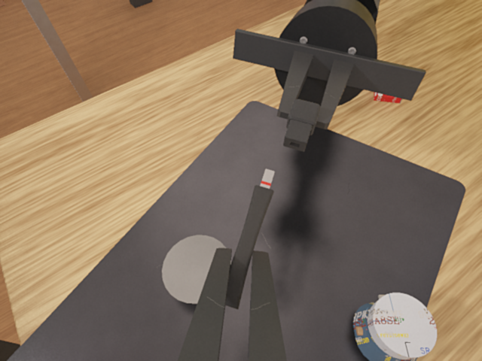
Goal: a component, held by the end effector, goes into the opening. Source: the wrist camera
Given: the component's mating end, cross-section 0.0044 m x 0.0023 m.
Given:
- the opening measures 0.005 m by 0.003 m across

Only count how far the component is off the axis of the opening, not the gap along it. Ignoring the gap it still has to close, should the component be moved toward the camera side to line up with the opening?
No
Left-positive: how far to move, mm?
-7.2 mm
